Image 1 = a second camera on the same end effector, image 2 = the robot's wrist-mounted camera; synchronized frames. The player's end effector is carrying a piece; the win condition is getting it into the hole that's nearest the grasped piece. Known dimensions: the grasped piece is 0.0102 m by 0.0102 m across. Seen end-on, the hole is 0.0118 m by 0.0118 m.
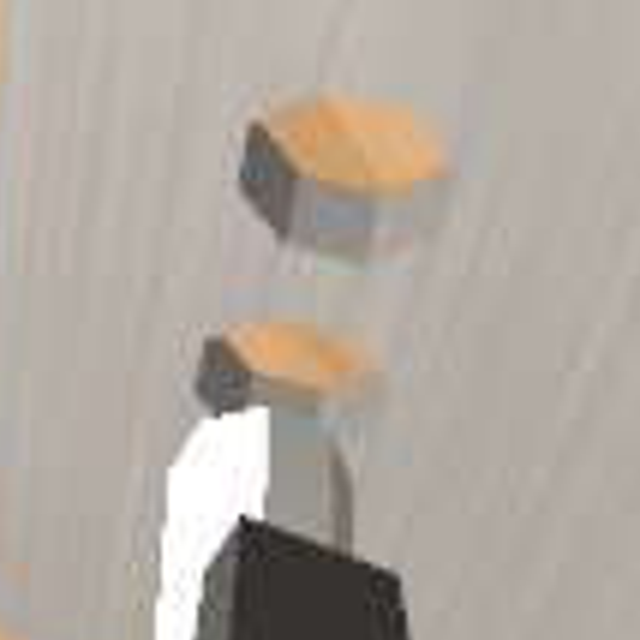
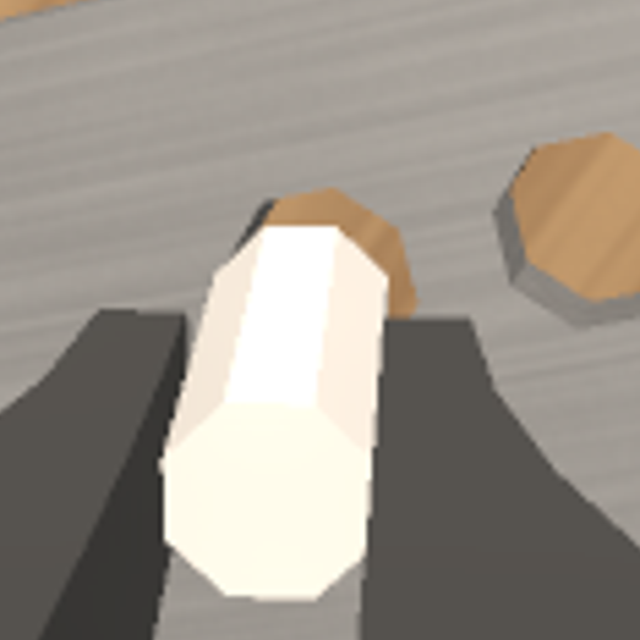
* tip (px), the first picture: (261, 478)
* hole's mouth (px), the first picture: (290, 389)
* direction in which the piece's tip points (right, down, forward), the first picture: [0.01, -0.73, 0.68]
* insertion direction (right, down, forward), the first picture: [0.15, -0.83, 0.54]
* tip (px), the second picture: (301, 308)
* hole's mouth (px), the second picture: (321, 283)
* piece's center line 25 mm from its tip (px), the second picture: (273, 482)
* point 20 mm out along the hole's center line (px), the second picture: (226, 382)
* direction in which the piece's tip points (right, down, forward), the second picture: [-0.01, -0.19, 0.98]
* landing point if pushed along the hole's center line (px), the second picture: (338, 270)
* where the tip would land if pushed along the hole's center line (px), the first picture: (283, 373)
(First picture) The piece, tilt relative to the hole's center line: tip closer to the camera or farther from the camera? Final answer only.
farther
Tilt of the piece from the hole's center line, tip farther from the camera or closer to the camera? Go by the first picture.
farther
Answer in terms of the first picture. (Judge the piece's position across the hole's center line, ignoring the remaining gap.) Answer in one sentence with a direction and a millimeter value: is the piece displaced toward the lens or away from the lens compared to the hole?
It is displaced 1 mm toward the lens.
